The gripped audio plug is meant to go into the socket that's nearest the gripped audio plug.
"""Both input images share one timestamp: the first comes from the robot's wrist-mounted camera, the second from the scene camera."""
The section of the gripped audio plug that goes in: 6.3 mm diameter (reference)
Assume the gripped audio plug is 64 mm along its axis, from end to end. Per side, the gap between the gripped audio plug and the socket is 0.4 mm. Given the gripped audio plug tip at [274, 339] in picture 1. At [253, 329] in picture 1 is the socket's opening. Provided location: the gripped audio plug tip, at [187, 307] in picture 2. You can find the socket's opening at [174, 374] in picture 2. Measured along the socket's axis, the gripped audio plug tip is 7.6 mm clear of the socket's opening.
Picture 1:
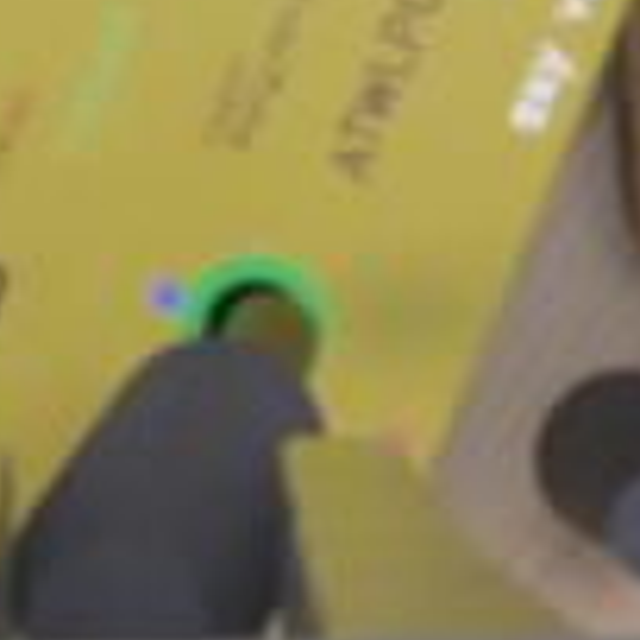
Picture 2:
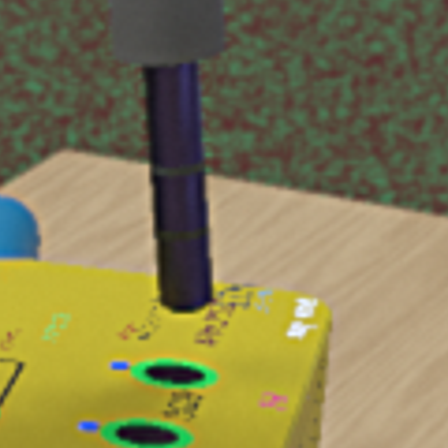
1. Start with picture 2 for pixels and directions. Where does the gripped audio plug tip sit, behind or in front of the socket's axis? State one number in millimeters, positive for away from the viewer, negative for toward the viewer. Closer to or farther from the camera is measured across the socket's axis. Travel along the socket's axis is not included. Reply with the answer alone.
1.2
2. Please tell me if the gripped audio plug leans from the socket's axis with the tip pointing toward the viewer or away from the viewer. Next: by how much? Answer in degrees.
1° away
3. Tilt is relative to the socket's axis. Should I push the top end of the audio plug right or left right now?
Right
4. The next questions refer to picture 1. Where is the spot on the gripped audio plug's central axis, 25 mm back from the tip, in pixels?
[226, 427]
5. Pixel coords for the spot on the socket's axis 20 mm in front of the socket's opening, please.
[265, 399]
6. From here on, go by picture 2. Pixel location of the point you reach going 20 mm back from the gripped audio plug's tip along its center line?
[175, 137]
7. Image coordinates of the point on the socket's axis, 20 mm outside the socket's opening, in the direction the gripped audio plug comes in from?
[189, 205]
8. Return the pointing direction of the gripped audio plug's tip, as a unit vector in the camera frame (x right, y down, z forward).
[0.09, 0.92, 0.38]
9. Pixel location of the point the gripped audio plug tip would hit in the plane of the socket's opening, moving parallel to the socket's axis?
[181, 371]
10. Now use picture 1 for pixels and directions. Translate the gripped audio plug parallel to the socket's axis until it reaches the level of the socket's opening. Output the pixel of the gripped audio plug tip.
[269, 314]
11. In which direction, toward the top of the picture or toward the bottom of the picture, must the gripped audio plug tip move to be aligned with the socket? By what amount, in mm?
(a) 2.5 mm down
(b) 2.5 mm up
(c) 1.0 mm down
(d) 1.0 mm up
c
